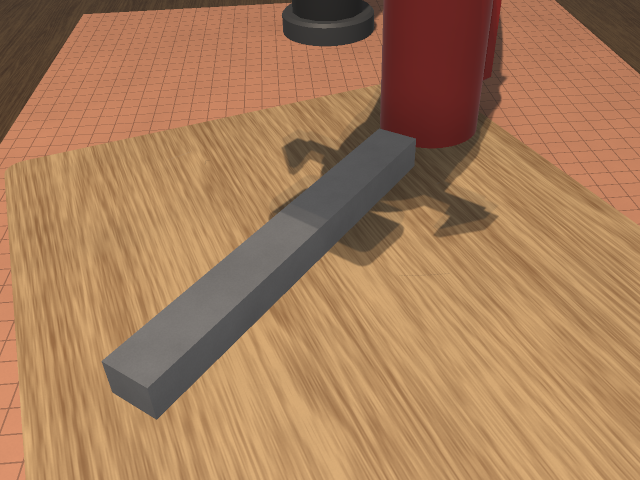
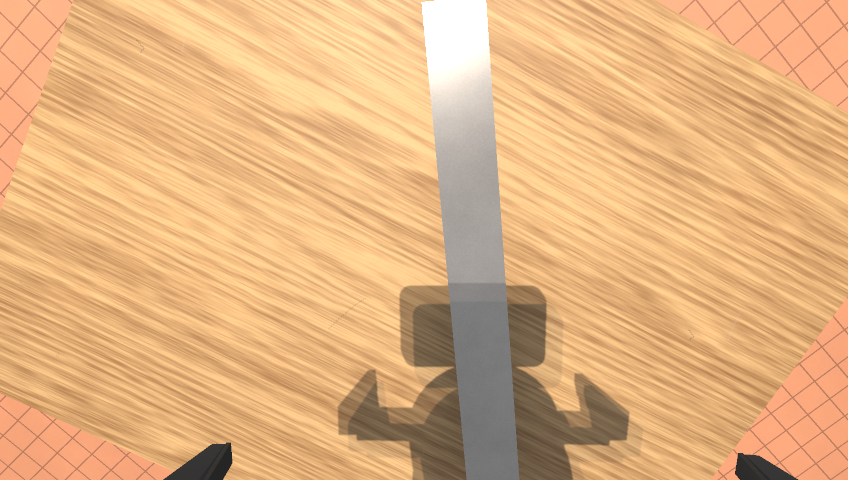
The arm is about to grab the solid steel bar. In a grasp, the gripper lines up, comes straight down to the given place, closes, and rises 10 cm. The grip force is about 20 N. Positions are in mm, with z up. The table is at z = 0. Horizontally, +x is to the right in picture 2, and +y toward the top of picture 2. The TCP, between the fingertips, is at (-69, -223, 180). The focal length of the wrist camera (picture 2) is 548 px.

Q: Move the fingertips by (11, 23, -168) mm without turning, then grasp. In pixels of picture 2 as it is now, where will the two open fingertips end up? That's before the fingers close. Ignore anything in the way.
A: (376, 199) and (578, 202)

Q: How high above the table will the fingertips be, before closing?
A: 12 mm

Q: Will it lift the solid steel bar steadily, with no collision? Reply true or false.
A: false
